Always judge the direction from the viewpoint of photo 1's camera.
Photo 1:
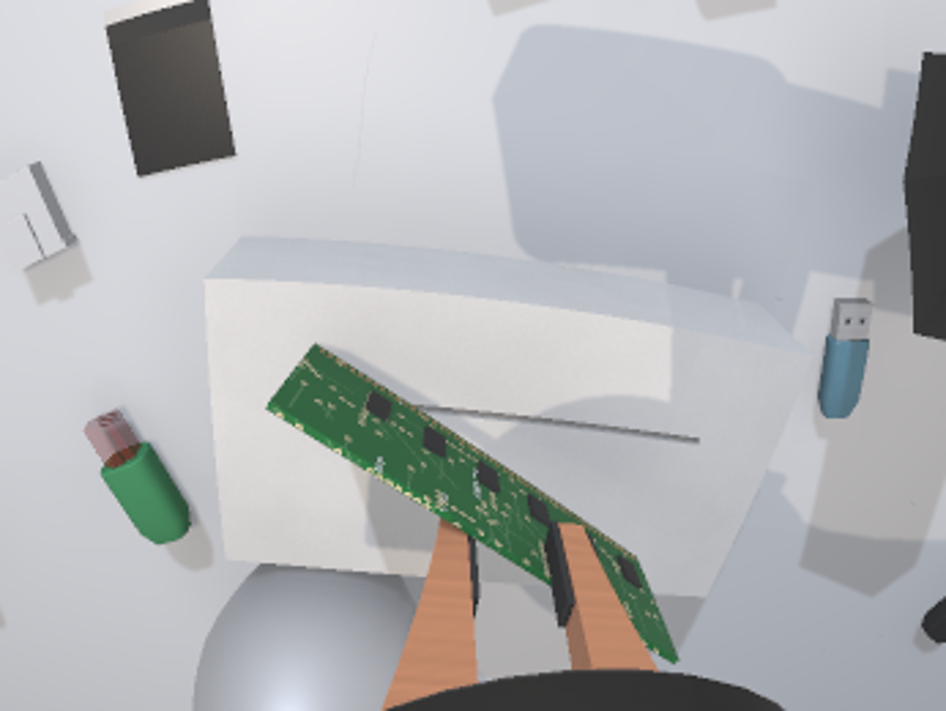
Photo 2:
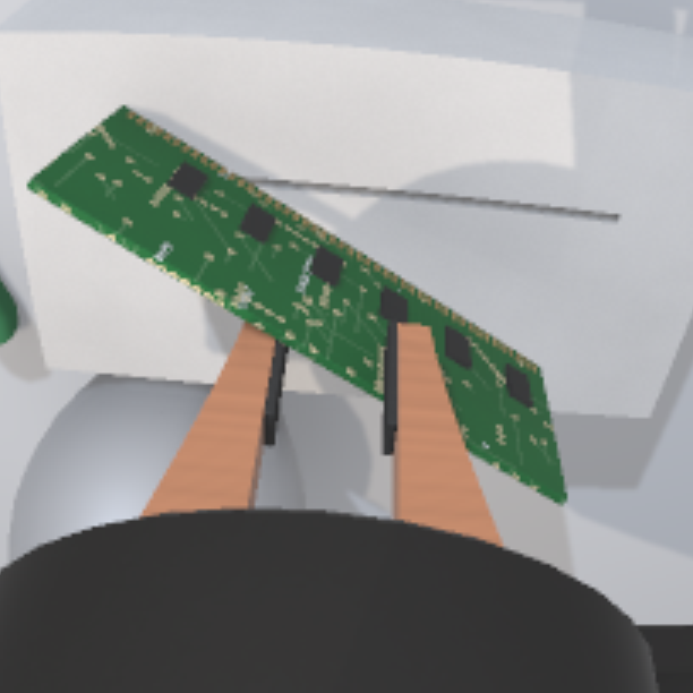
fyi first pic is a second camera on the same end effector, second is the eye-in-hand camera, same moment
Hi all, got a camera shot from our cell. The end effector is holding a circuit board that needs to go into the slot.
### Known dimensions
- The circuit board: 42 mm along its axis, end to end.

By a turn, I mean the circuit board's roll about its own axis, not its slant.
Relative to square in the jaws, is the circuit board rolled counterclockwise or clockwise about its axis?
clockwise
